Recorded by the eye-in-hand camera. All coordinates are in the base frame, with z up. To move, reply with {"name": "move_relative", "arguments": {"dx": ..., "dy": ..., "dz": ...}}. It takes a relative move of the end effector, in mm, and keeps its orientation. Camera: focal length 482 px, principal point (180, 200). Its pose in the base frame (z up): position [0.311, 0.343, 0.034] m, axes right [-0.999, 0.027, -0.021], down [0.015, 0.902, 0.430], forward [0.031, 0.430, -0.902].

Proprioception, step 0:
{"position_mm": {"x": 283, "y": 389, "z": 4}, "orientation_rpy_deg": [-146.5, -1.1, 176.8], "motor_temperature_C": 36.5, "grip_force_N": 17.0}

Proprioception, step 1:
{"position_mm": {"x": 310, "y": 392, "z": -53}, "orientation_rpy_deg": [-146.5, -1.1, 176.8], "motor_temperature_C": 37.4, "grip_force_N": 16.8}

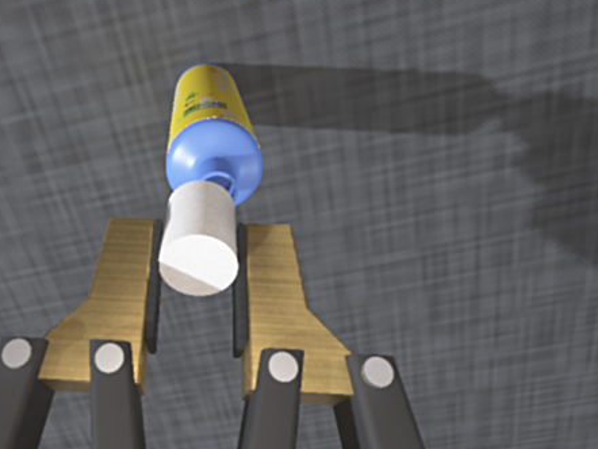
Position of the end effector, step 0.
{"x": 283, "y": 389, "z": 4}

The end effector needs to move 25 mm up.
{"name": "move_relative", "arguments": {"dx": 0, "dy": 0, "dz": 25}}
